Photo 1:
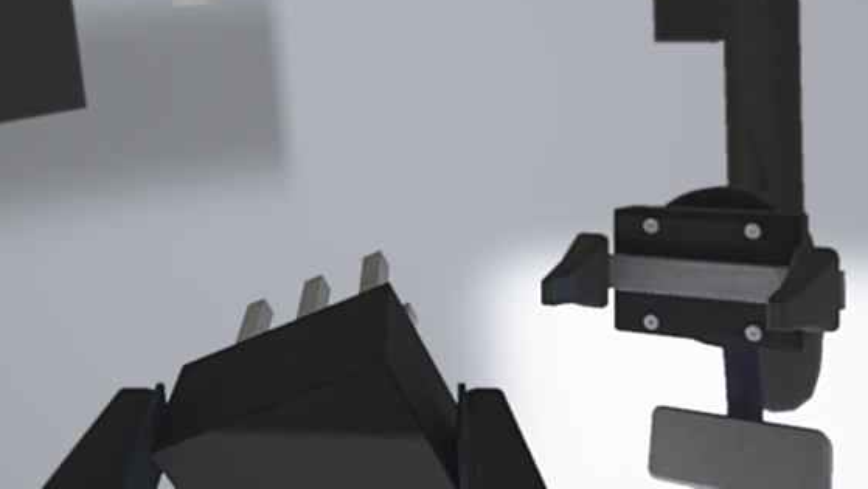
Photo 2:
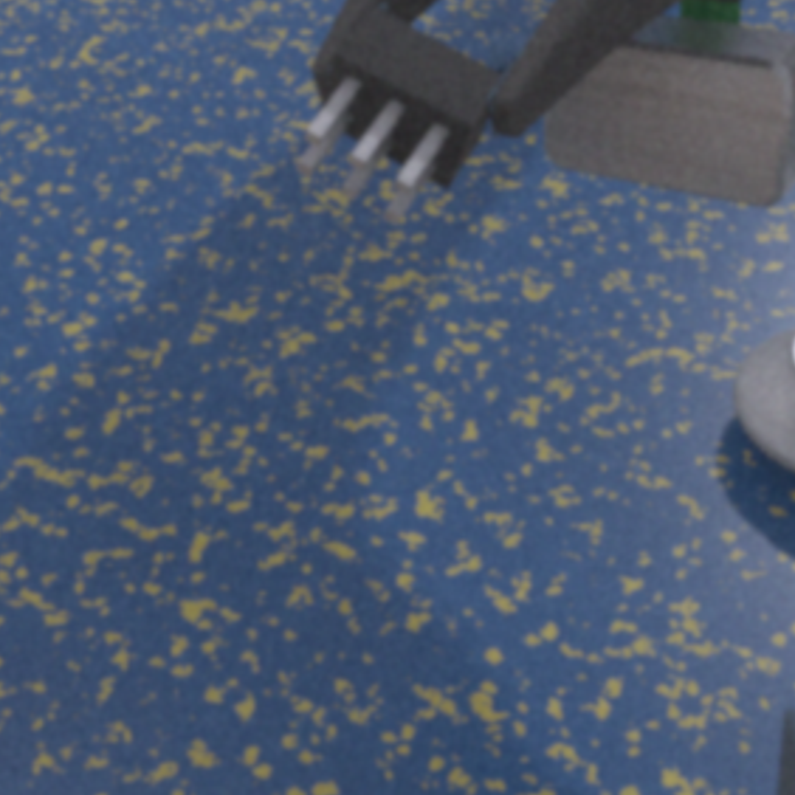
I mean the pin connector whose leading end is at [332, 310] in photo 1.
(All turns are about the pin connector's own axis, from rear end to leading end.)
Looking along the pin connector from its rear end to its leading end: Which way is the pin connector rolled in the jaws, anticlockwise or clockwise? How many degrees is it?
anticlockwise, 26°

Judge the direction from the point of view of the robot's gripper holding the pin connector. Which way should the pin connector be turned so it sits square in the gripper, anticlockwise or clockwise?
clockwise

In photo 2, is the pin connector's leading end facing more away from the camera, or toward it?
toward

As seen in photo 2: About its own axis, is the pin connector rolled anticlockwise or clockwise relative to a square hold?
clockwise

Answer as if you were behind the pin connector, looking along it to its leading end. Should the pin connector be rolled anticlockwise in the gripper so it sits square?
no
